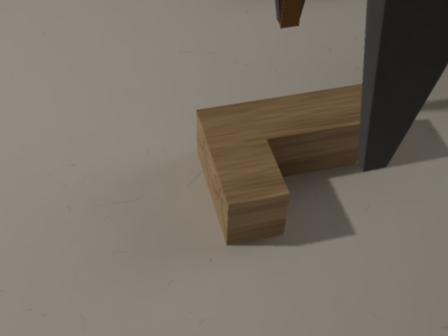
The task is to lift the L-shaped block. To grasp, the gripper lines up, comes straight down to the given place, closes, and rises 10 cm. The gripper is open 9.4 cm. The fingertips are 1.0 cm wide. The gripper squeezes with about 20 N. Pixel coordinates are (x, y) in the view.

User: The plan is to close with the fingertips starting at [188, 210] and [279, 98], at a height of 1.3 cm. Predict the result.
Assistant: It slips out as the fingers close.
